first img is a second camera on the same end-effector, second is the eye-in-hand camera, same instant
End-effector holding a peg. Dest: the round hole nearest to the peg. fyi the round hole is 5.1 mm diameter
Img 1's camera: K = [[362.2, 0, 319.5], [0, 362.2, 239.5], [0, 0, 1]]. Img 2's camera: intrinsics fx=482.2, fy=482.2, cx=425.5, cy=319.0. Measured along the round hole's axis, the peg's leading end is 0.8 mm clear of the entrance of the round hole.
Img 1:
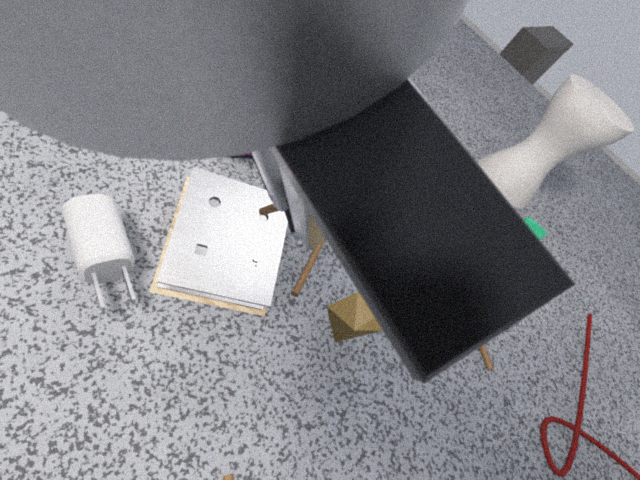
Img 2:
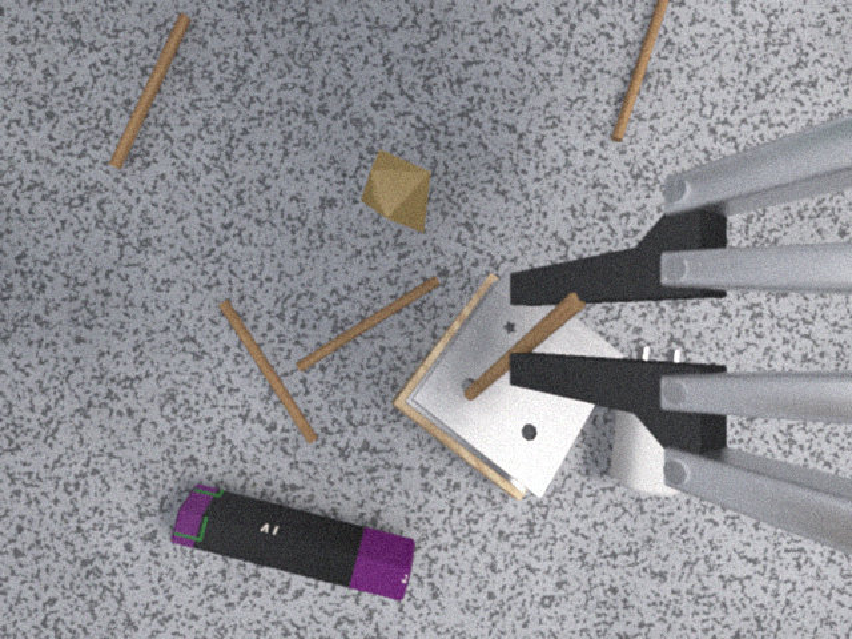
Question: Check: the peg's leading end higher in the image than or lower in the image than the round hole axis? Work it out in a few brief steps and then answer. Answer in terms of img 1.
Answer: Tip at (262, 211), round hole at (264, 216)
Gap along the axis ≈ 0.8 mm
Pushed straight in, it lands at (262, 211)
Its miss has a component of 4.7 px toward the top of the picture
Scale that way ≈ 1.66 px/mm
Offset = 4.7 / 1.66 = 2.8 mm
Final answer: higher

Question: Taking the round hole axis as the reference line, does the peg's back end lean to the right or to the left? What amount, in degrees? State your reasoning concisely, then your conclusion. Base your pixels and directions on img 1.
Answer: Tip at (262, 211)
20 mm back along its center line: (272, 208)
If it were straight, that would be at (271, 198)
The difference has a component of 1.1 px to the right
At about 1.92 px/mm, that's 1.1 / 1.92 = 0.6 mm
Its back end leans asin(0.6 / 20) = 2° that way, so its tip points to the left
Final answer: 2° right

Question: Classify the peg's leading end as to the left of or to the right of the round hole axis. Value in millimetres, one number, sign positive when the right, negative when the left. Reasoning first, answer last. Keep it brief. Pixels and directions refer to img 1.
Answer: Tip at (262, 211), round hole at (264, 216)
Gap along the axis ≈ 0.8 mm
Pushed straight in, it lands at (262, 211)
Its miss has a component of 2.3 px to the left
Scale that way ≈ 1.76 px/mm
Offset = 2.3 / 1.76 = 1.3 mm
Final answer: -1.3

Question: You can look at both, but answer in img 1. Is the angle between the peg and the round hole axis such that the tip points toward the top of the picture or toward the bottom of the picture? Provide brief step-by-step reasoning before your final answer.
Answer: Tip at (262, 211)
20 mm back along its center line: (272, 208)
If it were straight, that would be at (271, 198)
The difference has a component of 9.6 px toward the bottom of the picture
At about 1.81 px/mm, that's 9.6 / 1.81 = 5.3 mm
Its back end leans asin(5.3 / 20) = 15° that way, so its tip points toward the top of the picture
Final answer: up
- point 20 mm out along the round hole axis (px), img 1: (273, 204)
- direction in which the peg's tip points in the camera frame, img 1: [-0.40, 0.00, 0.92]
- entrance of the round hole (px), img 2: (469, 385)
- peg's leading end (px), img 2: (469, 394)
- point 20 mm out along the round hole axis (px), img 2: (487, 380)
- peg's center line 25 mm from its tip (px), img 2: (498, 369)
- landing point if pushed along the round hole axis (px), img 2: (469, 394)
